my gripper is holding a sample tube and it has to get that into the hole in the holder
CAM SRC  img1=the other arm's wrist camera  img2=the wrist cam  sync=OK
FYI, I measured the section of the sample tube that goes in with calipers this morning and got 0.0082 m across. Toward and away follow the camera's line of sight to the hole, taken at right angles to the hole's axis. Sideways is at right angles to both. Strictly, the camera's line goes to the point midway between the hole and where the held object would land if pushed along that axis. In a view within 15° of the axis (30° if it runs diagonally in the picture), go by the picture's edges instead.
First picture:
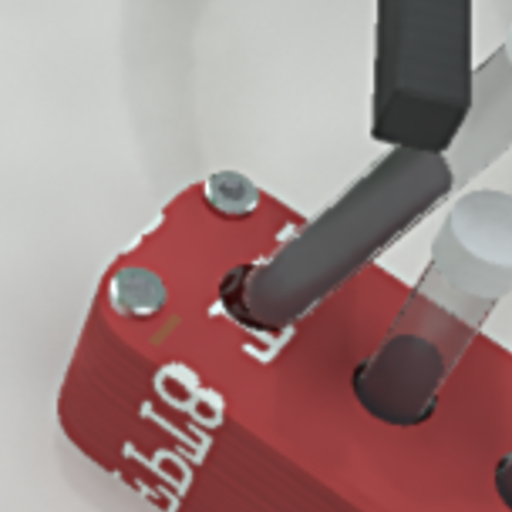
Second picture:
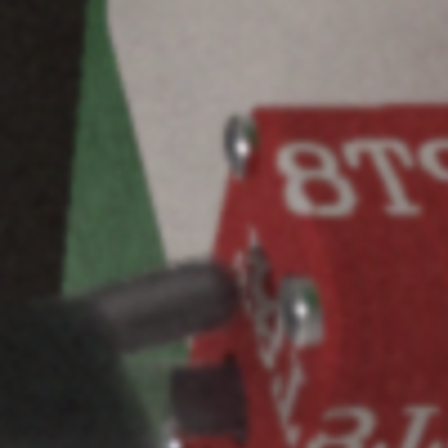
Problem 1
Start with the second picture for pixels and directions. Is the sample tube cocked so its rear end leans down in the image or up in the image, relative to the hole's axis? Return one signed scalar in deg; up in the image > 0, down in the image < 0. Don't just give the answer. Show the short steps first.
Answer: Leading end at (243, 283)
10 mm back along its center line: (156, 308)
If it were straight, that would be at (153, 285)
The difference has a component of 23.5 px down in the image
At about 9.91 px/mm, that's 23.5 / 9.91 = 2.4 mm
Its rear end leans asin(2.4 / 10) = 14° that way, so its leading end points up in the image
Final answer: -14

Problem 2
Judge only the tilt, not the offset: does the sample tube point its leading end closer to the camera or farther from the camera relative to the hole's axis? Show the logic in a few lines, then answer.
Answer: If it were straight, the sample tube would be seen about 74° from end-on
It's seen about 81° from end-on
Its rear end leans 81 - 74 = 7° farther from the camera, so its leading end points closer to the camera
Final answer: Closer

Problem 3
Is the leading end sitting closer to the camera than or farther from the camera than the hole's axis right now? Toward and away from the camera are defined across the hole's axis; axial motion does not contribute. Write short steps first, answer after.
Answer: The second picture: leading end at (243, 283), hole at (261, 293)
The first picture: leading end at (261, 308), hole at (259, 297)
Let g be the gap along the axis, d the offset away from the second picture's camera, and s the offset downward in the second picture
s ≈ -1.0 mm
In the second picture it looks 1.8 mm out along the axis: 0.96 g + 0.29 d = 1.8
In the first picture it looks -1.2 mm out along the axis: 0.61 g - 0.6 d + 0.52 s = -1.2
Solving: g = 1.2 mm, d = 2.3 mm
Final answer: Farther
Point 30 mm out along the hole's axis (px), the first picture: (333, 148)
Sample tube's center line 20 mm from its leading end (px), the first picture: (354, 227)
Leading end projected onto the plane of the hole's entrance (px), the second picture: (254, 283)
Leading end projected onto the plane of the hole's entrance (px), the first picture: (258, 314)
